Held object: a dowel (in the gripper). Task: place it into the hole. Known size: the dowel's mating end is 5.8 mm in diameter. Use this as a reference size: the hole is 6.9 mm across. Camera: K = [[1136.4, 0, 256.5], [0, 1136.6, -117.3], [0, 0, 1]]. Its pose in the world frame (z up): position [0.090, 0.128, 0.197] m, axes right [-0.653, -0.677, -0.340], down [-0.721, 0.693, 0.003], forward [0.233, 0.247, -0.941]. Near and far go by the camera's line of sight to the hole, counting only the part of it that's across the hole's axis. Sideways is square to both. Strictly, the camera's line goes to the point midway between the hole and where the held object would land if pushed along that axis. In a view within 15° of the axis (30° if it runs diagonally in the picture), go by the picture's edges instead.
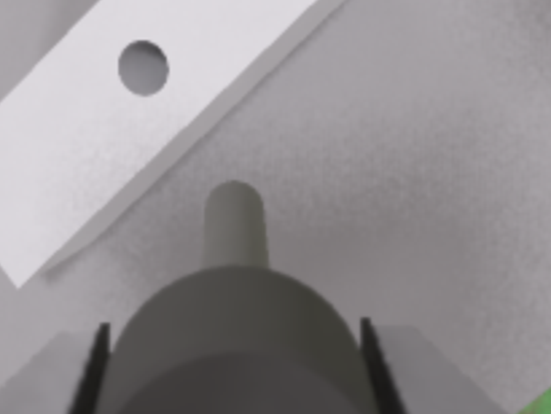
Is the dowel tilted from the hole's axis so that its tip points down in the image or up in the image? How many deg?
Up, 10°

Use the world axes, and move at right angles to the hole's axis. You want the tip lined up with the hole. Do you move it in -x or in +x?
+x

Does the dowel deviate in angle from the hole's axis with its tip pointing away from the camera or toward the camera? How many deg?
Away, 19°

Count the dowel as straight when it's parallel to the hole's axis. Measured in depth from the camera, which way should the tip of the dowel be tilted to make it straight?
Toward the camera

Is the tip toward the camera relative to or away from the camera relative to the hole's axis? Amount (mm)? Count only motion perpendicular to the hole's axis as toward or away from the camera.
Toward, 13 mm

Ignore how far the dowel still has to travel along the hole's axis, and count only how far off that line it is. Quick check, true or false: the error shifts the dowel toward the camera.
True

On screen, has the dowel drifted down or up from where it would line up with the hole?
Down

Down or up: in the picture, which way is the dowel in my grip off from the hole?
down

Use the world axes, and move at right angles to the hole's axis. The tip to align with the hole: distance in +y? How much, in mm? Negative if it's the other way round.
8

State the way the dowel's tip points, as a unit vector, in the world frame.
[0.25, 0.26, -0.93]

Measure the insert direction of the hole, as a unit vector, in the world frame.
[0.00, 0.00, -1.00]

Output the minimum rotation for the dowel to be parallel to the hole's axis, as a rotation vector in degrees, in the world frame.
[-15, 15, 0]

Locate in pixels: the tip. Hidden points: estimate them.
[234, 208]

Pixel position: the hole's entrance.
[143, 68]

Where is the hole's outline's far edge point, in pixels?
[120, 80]

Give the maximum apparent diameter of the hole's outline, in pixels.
57 px

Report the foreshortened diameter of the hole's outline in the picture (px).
50 px

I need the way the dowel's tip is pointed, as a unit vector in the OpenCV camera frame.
[-0.02, 0.00, 1.00]

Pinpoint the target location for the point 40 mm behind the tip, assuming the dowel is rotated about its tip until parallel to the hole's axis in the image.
[12, 377]

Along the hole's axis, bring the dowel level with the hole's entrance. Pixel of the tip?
[302, 156]
